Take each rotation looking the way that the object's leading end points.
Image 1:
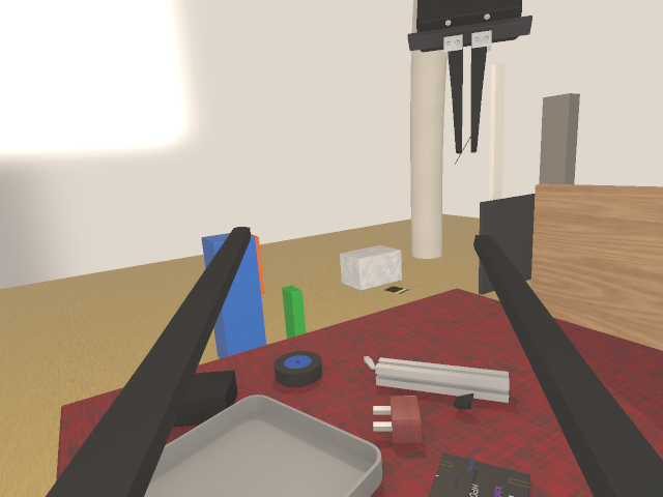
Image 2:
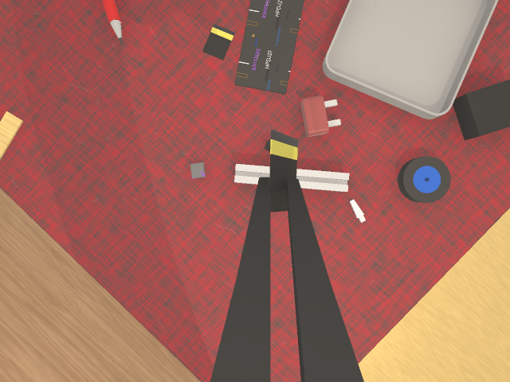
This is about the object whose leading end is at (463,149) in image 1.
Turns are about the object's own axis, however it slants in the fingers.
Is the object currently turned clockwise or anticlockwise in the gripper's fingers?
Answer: Anticlockwise
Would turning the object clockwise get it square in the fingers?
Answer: Yes
